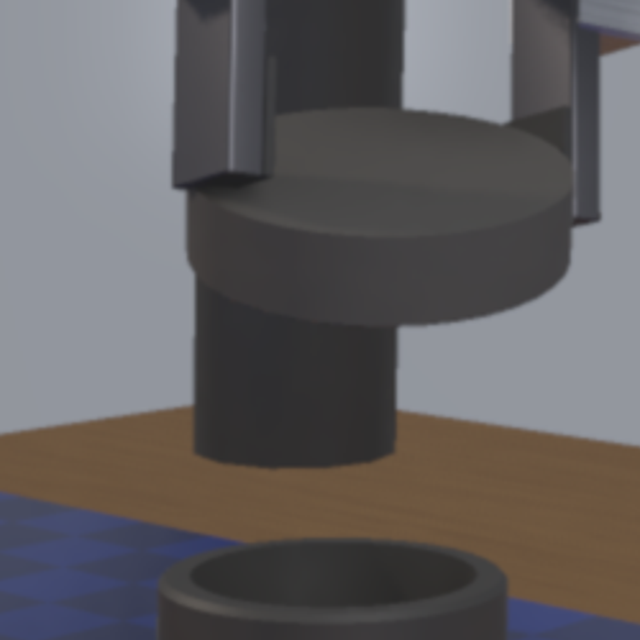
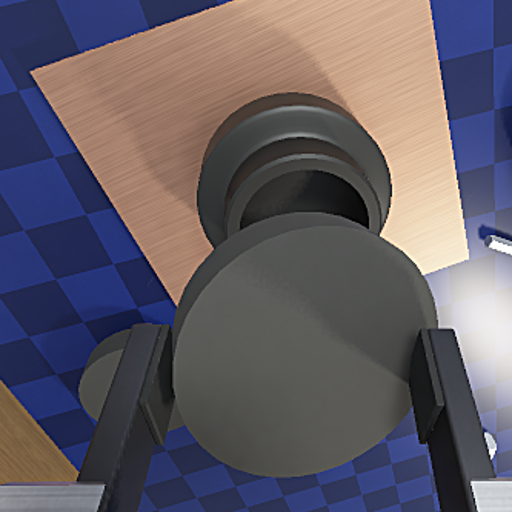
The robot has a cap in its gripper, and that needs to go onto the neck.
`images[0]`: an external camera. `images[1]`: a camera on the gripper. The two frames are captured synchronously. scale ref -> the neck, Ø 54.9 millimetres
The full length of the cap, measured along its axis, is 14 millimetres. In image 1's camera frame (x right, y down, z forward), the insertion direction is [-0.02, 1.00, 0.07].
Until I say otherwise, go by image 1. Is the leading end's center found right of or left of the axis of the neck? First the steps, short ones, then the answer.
Leading end at (380, 252), neck at (334, 573)
Gap along the axis ≈ 50.3 mm
Pushed straight on, it lands at (375, 565)
Its miss has a component of 41.1 px right
Scale that way ≈ 6.34 px/mm
Offset = 41.1 / 6.34 = 6.5 mm
Answer: Right

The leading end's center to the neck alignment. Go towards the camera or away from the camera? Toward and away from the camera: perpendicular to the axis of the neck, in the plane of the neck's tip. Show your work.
Image 1: leading end at (380, 252), neck at (334, 573)
Image 2: leading end at (300, 331), neck at (305, 231)
Let g be the gap along the axis, d the offset away from image 1's camera, and s the offset to the right in image 1
s ≈ 6.5 mm
In image 1 it looks 50.1 mm out along the axis: 0.97 g + 0.23 d = 50.1
In image 2 it looks -7.9 mm across the axis (right is positive): -0.74 d - 0.67 s = -7.9
Solving: g = 50.5 mm, d = 4.8 mm
Answer: Towards

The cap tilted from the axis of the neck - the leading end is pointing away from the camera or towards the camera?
Away
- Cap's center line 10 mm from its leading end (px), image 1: (381, 193)
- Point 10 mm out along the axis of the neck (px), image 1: (335, 510)
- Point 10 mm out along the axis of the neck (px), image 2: (309, 246)
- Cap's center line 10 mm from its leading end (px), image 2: (312, 350)
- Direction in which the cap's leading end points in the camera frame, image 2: [-0.33, -0.26, 0.91]
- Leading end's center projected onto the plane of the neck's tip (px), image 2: (282, 233)
